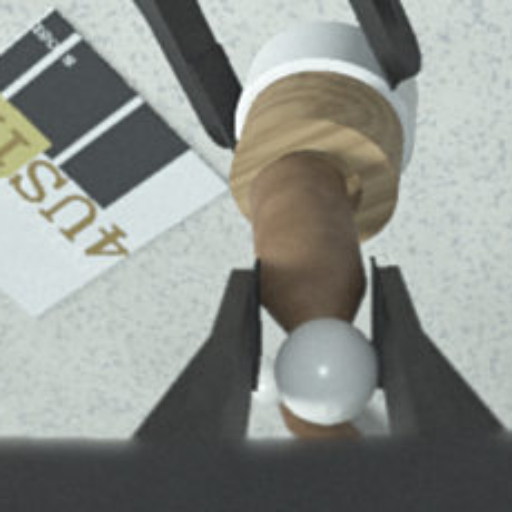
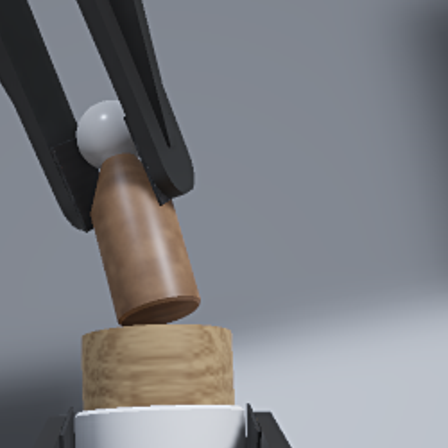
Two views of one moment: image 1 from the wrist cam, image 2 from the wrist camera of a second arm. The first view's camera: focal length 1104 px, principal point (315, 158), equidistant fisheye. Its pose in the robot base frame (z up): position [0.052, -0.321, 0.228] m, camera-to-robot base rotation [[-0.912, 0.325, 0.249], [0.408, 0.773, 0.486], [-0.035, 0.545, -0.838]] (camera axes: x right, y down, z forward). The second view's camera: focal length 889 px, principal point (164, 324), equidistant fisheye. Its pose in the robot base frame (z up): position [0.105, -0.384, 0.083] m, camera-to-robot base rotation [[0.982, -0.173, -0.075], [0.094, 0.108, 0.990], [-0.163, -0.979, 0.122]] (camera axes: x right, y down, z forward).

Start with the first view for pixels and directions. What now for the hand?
Swing the grasped figure's back end 14° to the left and 3° away from the viewer, pivoting on its leading end. Move the grasped figure 2 mm to the right and 1 mm away from the viewer. Then push it straight in.
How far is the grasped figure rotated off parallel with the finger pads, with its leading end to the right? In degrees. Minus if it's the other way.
-6
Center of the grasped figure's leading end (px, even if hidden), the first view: (297, 192)
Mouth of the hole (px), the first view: (313, 188)
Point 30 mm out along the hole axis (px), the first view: (281, 343)
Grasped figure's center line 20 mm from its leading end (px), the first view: (314, 292)
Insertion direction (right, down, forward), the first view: [0.13, -0.61, 0.78]
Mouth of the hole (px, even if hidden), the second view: (156, 335)
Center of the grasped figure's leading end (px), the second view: (160, 314)
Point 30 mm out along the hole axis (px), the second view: (149, 160)
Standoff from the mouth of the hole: 3 mm
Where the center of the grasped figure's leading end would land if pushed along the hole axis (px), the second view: (161, 333)
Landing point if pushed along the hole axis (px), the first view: (300, 178)
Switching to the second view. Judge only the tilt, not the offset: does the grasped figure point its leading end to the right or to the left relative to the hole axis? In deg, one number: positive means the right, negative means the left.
12
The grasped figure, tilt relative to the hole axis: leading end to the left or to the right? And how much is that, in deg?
12° right
